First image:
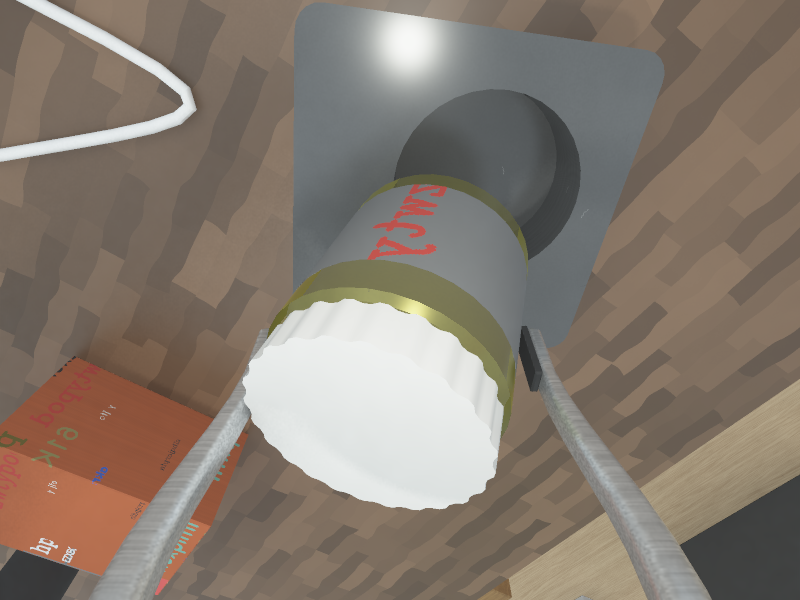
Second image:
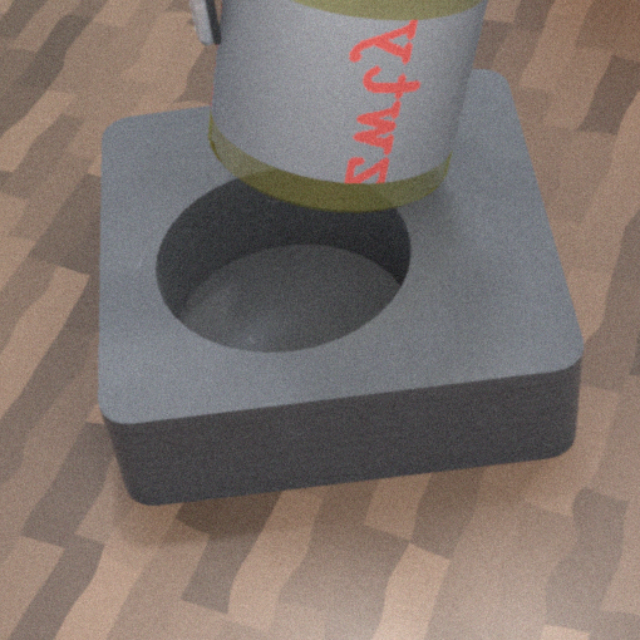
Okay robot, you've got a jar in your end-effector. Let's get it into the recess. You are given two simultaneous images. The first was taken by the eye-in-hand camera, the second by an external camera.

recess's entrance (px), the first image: (485, 191)
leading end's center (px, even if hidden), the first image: (436, 257)
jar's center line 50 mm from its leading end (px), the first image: (397, 351)
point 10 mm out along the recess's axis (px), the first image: (490, 199)
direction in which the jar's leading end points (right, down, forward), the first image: [0.28, -0.60, 0.75]
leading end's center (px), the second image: (327, 150)
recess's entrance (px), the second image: (282, 255)
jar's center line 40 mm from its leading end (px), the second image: (351, 11)
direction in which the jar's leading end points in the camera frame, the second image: [-0.11, 0.78, 0.62]
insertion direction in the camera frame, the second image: [0.13, 0.64, 0.76]
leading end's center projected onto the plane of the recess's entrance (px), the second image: (331, 189)
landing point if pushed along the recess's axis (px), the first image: (434, 242)

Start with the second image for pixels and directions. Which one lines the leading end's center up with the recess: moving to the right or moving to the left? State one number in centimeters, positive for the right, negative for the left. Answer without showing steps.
-1.54

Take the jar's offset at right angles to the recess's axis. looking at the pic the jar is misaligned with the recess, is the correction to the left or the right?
to the left

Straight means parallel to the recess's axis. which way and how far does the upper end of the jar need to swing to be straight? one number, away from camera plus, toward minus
-10°

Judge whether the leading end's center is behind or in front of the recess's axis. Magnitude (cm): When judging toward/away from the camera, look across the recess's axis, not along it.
behind, 2.27 cm

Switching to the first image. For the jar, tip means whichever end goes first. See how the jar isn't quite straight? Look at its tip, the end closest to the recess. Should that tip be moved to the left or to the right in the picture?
Left

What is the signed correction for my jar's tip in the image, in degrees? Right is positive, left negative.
-17°
